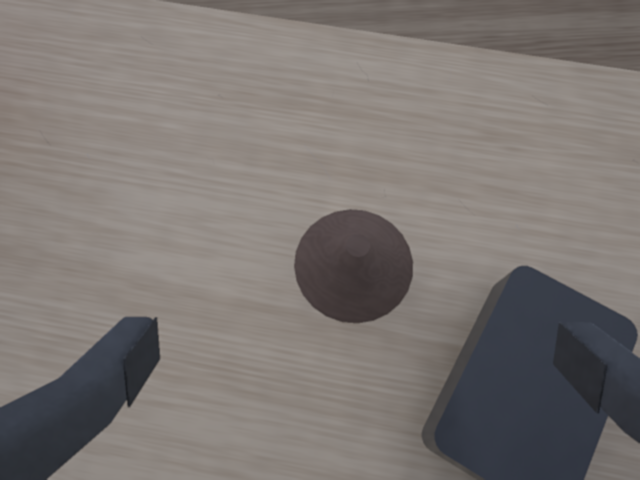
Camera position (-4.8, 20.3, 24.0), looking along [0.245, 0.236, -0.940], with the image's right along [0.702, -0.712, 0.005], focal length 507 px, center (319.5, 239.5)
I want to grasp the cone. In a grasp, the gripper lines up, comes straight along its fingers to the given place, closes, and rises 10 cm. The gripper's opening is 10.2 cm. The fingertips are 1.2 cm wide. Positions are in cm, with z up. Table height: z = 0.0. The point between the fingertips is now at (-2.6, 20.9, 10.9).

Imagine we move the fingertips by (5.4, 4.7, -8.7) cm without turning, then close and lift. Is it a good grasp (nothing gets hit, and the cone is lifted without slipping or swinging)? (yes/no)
no
